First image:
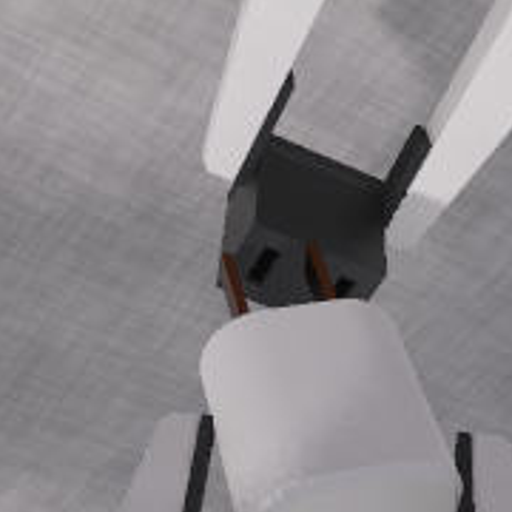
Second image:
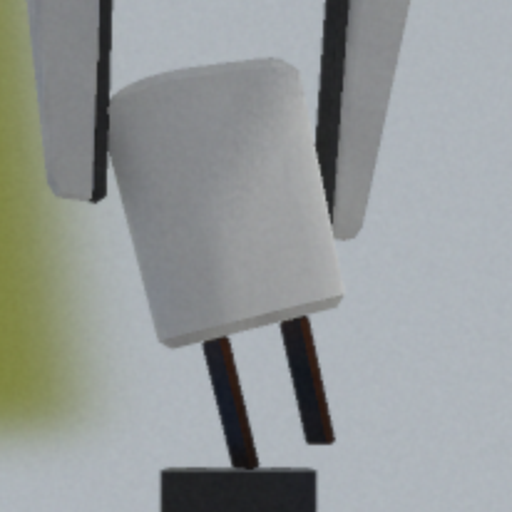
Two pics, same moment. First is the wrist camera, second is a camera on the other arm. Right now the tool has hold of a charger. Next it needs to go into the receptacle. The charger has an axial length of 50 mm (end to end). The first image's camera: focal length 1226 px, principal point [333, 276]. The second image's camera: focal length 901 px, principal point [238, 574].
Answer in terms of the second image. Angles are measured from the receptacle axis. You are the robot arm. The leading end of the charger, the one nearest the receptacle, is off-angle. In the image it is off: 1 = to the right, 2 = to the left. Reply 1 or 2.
1
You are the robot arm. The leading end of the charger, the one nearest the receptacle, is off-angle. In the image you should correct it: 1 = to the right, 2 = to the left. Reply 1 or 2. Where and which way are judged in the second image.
2
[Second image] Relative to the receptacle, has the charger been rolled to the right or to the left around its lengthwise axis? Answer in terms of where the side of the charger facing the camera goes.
Right
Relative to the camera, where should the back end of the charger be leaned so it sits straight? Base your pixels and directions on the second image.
Away from the camera
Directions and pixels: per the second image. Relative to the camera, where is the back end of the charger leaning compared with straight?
Toward the camera
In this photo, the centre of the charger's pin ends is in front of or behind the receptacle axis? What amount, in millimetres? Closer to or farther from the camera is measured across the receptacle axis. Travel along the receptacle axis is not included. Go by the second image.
In front, 3 mm
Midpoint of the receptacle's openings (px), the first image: [300, 281]
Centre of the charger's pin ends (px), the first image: [268, 262]
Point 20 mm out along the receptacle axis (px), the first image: [295, 374]
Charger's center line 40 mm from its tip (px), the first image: [335, 462]
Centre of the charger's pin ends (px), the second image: [284, 456]
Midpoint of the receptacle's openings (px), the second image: [238, 469]
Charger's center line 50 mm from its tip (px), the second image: [199, 87]
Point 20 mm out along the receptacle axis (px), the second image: [238, 331]
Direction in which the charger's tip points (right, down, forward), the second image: [0.24, 0.94, 0.26]
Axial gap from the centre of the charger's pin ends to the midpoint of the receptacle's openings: 2 mm
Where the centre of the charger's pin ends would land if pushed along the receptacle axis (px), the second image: [284, 469]
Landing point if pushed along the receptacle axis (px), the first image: [268, 254]
